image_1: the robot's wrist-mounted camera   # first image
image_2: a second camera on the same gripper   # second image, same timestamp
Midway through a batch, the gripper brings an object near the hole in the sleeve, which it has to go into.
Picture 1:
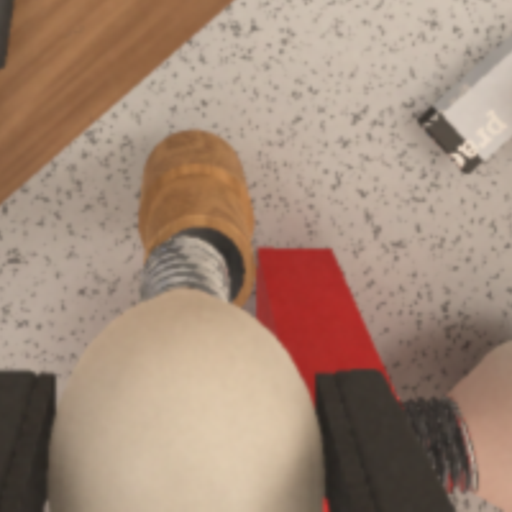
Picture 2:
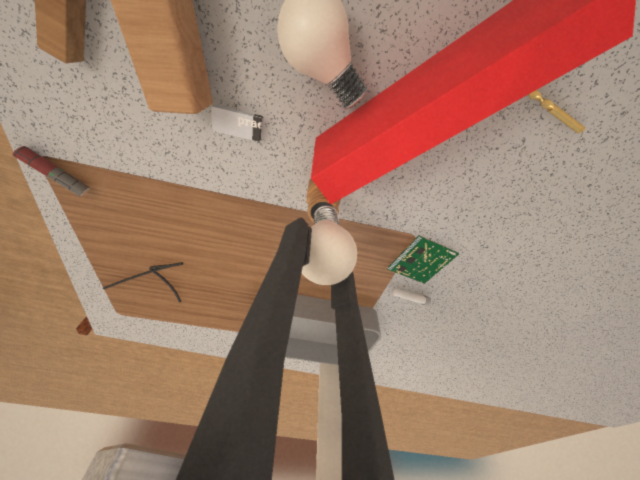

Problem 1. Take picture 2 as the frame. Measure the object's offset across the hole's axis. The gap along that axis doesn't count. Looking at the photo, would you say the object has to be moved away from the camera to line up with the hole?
No
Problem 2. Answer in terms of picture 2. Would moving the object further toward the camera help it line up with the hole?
Yes
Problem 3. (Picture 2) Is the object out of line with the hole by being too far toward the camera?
No
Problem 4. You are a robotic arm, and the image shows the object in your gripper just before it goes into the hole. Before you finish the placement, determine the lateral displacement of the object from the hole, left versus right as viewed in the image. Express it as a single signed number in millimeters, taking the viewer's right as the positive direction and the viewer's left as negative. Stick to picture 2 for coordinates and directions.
+2.4 mm
